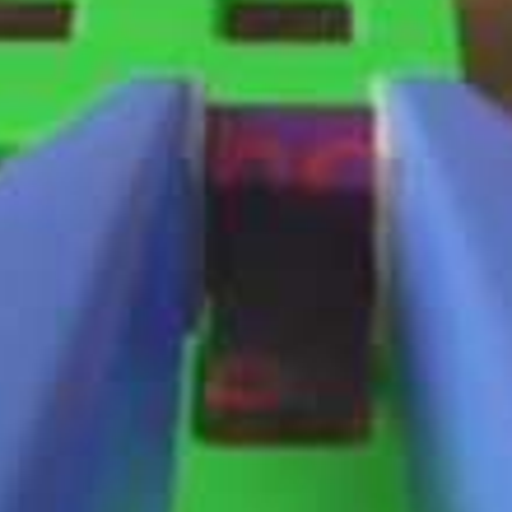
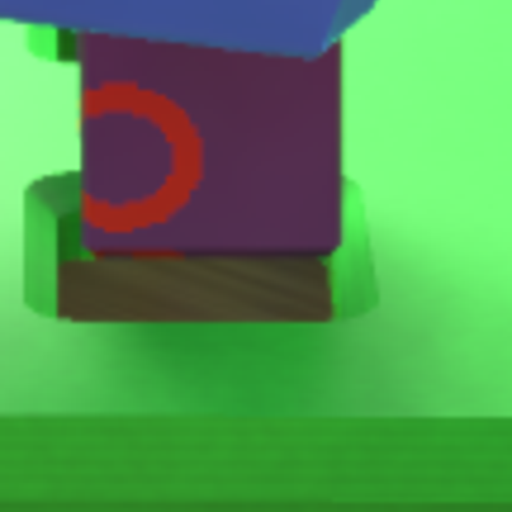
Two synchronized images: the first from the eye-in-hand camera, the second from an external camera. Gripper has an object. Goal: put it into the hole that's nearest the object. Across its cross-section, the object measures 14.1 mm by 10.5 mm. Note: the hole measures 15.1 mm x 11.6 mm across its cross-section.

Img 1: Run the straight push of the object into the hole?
Yes. It's lined up and straight, so slide it straight in.
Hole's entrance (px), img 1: (289, 387)
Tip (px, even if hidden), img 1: (290, 370)
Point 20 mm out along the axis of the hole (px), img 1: (288, 233)
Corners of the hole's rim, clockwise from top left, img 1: (208, 340), (370, 340), (374, 435), (203, 435)
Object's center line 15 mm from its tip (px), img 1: (290, 255)
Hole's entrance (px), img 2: (195, 243)
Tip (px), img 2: (206, 203)
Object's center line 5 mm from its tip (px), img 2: (206, 92)
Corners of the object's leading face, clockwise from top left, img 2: (93, 151), (312, 150), (327, 257), (96, 258)
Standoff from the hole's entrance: 1.9 mm
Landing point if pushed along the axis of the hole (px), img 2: (206, 244)
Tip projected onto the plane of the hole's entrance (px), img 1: (290, 383)
